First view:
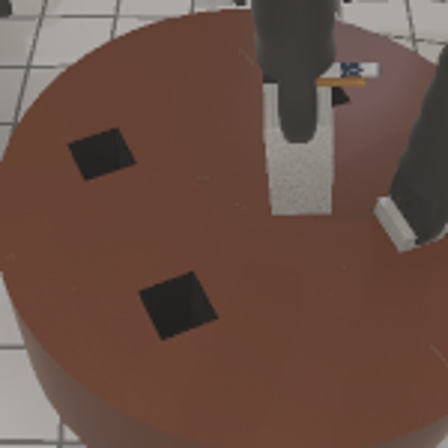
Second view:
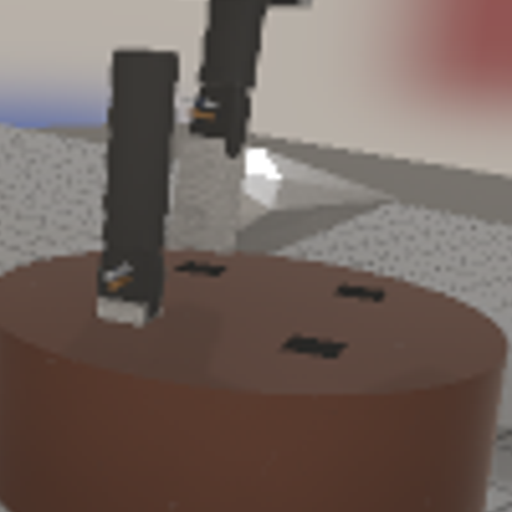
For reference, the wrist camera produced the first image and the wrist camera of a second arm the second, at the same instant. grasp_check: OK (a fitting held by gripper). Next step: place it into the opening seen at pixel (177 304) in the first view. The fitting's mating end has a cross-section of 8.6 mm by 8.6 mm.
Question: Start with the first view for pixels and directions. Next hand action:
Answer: Tilt the fitting's top 9° to the right and 4° away from the viewer, pivoting on its bottom. Roll it 26° anticlockwise, as seen from its top. Shift the fitting 15.6 mm to the left and 16.9 mm toward the viewer. Then guide it straight in.

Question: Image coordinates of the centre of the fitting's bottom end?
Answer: (301, 191)

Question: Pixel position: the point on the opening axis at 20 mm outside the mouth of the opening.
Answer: (180, 225)

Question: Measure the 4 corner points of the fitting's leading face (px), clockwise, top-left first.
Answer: (272, 170), (327, 168), (330, 213), (273, 215)

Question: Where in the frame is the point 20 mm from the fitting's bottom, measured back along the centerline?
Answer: (297, 103)

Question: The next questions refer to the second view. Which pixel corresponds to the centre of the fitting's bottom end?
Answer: (199, 248)

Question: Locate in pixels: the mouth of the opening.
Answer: (201, 268)

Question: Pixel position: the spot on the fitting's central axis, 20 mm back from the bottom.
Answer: (216, 140)

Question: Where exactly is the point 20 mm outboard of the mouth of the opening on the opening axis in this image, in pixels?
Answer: (209, 172)

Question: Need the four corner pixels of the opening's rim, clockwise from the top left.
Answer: (173, 270), (187, 261), (229, 267), (216, 276)

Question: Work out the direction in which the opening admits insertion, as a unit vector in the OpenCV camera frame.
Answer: [-0.05, 0.97, 0.23]

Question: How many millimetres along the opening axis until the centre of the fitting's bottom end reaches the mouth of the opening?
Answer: 9.2 mm

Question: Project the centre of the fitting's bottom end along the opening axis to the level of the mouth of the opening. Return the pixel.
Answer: (195, 297)

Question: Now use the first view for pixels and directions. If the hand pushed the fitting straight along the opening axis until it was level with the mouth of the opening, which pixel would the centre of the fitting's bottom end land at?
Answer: (292, 227)
